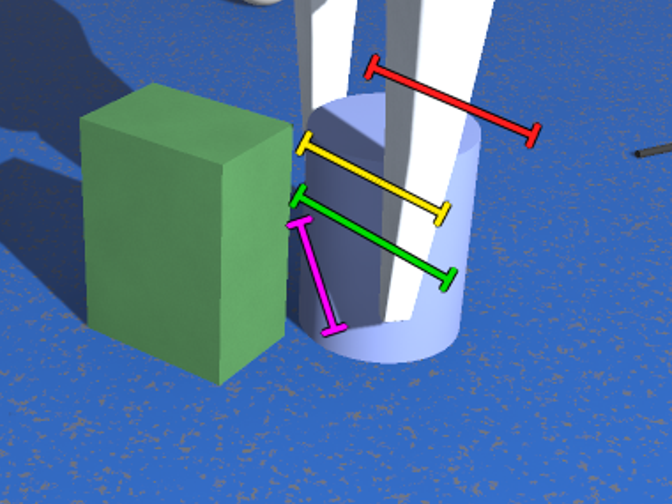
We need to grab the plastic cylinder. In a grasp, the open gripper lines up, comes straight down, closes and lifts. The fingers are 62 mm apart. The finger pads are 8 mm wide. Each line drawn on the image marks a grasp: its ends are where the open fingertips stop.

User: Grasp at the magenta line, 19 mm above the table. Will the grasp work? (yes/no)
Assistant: no
